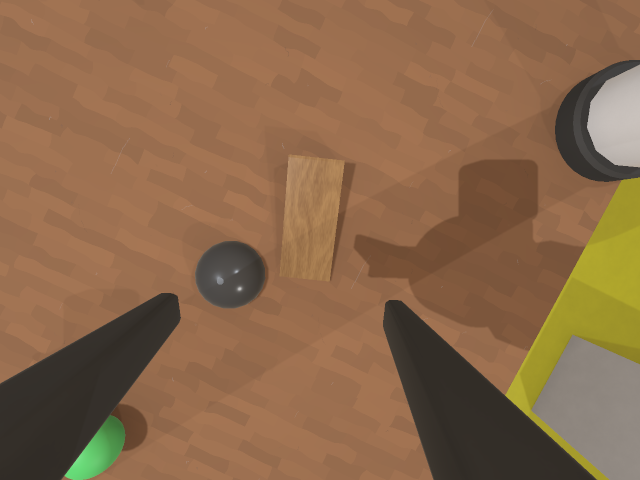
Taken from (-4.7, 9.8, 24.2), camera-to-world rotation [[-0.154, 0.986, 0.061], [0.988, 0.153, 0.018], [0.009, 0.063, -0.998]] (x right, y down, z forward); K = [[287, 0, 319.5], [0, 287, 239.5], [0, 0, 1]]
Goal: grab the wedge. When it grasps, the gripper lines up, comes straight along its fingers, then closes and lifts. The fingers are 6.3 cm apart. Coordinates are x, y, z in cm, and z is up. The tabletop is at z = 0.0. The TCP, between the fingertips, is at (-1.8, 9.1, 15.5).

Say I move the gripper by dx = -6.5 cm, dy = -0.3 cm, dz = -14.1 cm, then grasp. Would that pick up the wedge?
Yes.

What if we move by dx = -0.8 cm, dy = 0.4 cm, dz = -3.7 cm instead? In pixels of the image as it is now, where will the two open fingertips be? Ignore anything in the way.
(231, 265) and (376, 270)

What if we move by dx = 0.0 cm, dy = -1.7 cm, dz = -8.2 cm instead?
(217, 261) and (324, 265)
